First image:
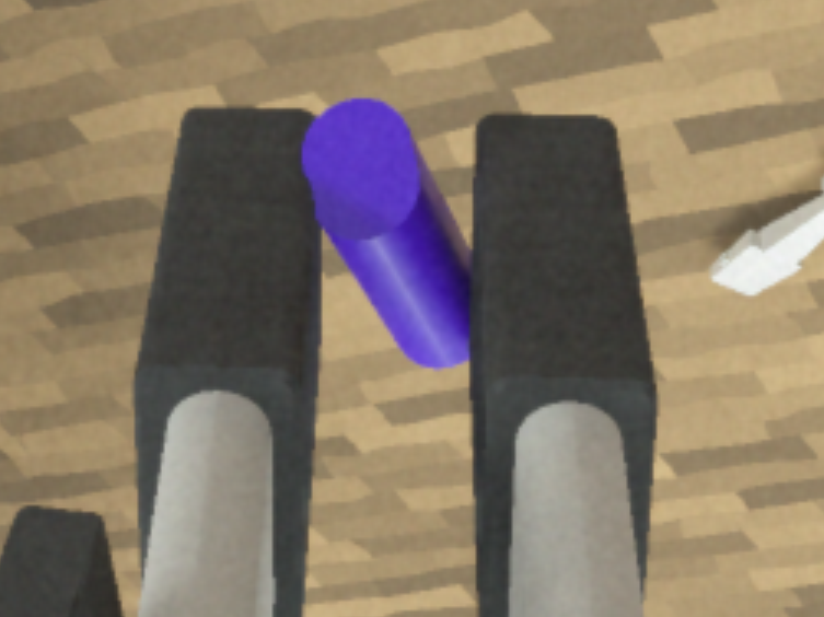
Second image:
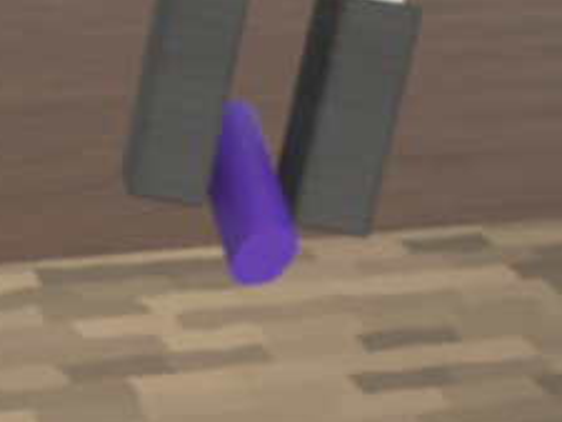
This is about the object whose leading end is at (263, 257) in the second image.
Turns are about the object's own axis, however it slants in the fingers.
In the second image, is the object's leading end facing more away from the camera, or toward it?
toward
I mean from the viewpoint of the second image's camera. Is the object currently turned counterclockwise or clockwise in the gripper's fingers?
clockwise
